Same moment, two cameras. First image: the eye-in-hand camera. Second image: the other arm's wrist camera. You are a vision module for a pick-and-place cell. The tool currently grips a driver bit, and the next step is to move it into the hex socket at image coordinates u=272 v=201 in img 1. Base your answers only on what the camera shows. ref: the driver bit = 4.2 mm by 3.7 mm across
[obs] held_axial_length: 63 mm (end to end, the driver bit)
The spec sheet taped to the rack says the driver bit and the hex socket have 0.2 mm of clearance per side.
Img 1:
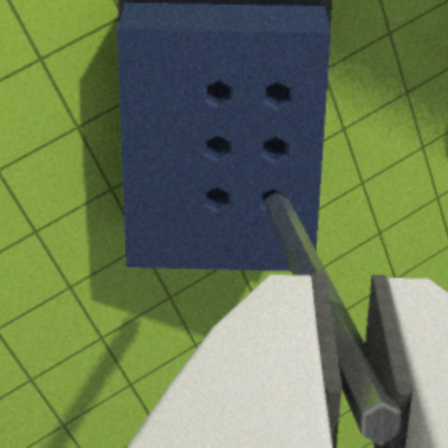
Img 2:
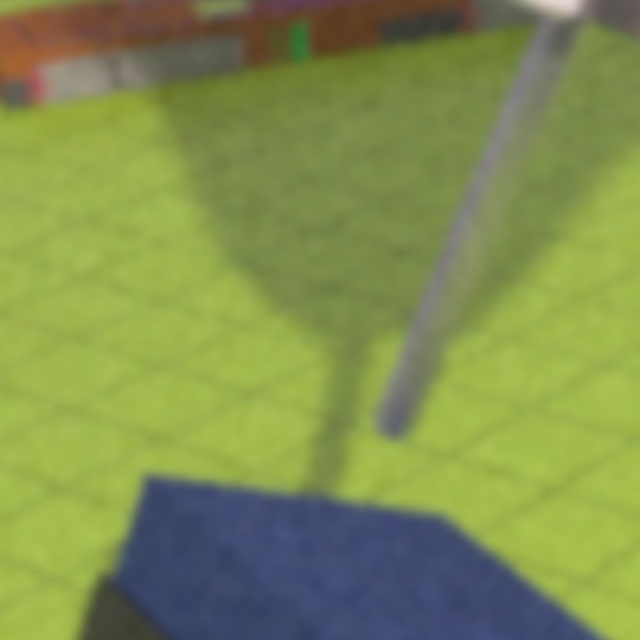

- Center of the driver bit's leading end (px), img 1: [276, 204]
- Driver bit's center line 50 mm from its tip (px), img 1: [348, 354]
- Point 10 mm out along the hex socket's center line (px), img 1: [274, 235]
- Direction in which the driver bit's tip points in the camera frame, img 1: [-0.07, -0.08, 0.99]
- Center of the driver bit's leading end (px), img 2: [391, 430]
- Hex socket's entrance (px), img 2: [289, 542]
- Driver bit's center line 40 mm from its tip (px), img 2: [552, 56]
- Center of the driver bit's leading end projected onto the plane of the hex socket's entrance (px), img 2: [342, 586]
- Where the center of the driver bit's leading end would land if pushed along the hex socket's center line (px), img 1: [272, 152]
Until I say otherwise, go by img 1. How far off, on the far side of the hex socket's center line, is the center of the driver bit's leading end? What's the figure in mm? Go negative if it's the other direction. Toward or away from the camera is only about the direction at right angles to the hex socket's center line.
-10.6
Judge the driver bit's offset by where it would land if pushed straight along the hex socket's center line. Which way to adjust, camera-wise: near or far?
Far.
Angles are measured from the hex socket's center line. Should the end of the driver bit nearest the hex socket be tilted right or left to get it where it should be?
right
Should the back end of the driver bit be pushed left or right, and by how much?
Left, 7°
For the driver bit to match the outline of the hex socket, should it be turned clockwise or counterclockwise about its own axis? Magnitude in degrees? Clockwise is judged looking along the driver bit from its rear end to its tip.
0°
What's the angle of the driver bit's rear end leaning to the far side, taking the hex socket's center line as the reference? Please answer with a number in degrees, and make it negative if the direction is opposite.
-17
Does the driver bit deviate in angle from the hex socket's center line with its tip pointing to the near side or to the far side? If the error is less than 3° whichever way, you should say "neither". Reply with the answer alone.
Far side
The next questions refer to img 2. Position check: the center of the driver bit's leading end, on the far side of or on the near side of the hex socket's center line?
Near side
